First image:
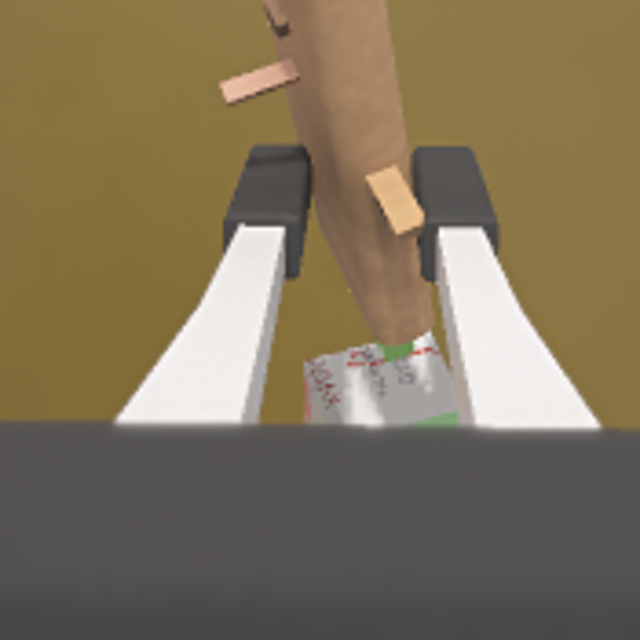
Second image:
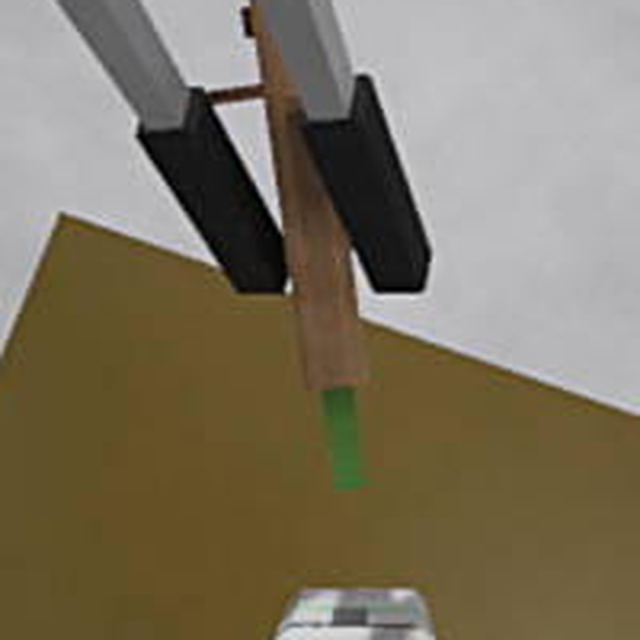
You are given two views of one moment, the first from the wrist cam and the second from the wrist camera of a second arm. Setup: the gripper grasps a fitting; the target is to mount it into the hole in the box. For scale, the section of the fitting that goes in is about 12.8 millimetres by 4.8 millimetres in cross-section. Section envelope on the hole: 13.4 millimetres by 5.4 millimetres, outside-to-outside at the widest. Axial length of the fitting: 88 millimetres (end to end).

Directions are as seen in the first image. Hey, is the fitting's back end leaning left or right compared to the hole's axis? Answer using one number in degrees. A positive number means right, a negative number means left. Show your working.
Tip at (385, 327)
50 mm back along its center line: (337, 92)
If it were straight, that would be at (391, 67)
The difference has a component of 52.3 px left
At about 8.11 px/mm, that's 52.3 / 8.11 = 6.4 mm
Its back end leans asin(6.4 / 50) = 7° that way, so its tip points right
Answer: -7

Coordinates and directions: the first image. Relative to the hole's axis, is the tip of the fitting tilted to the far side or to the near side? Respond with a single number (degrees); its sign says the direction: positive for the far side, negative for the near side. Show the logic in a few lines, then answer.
Tip at (385, 327)
50 mm back along its center line: (337, 92)
If it were straight, that would be at (391, 67)
The difference has a component of 22.7 px to the near side
At about 5.09 px/mm, that's 22.7 / 5.09 = 4.5 mm
Its back end leans asin(4.5 / 50) = 5° that way, so its tip points to the far side
Answer: 5

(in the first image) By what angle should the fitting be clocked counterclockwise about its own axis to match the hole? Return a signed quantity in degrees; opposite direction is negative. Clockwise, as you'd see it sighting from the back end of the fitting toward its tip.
-3

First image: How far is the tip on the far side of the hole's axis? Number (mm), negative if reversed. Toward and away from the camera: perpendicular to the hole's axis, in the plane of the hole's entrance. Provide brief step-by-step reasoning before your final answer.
The first image: tip at (385, 327), hole at (413, 461)
The second image: tip at (350, 486), hole at (349, 615)
Let g be the gap along the axis, d the offset away from the first image's camera, and s the offset to the right in the first image
s ≈ -5.0 mm
In the first image it looks 19.7 mm out along the axis: 0.56 g + 0.83 d + 0.02 s = 19.7
In the second image it looks 20.0 mm out along the axis: 0.98 g + 0.17 d - 0.07 s = 20.0
Solving: g = 18.0 mm, d = 11.7 mm
Answer: 11.7

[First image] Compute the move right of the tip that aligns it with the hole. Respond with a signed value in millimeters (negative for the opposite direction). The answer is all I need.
5.0

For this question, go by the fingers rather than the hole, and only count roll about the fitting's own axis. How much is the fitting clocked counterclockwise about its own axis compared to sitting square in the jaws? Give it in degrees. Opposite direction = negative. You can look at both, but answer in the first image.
22

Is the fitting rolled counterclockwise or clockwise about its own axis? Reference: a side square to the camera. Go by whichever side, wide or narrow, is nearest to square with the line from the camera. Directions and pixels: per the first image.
Counterclockwise

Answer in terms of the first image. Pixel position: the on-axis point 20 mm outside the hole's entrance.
(417, 382)

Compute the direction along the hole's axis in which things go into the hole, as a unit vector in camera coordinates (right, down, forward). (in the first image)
[0.00, 0.71, 0.71]

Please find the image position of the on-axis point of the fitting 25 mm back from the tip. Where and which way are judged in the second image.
(326, 316)

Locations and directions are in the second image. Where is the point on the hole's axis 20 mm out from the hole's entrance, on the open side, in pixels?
(351, 477)

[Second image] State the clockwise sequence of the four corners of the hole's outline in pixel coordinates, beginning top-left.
(333, 606), (368, 607), (368, 624), (330, 623)

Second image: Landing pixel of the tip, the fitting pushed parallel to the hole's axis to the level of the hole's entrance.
(348, 600)

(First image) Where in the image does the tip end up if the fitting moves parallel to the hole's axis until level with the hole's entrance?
(384, 399)
